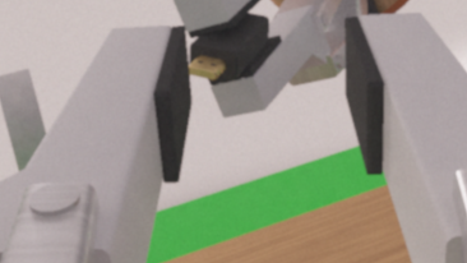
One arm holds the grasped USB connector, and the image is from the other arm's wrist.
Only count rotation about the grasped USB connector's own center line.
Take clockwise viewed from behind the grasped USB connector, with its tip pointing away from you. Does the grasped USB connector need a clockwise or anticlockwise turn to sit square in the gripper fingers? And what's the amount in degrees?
Clockwise, 25 deg
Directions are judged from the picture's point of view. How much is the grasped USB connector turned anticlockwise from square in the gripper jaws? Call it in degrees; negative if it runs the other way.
-25
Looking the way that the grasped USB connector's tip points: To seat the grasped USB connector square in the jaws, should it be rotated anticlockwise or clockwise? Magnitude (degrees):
Clockwise, 25 deg
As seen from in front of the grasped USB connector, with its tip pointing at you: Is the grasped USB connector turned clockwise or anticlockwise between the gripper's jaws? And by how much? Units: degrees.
Clockwise, 25 deg
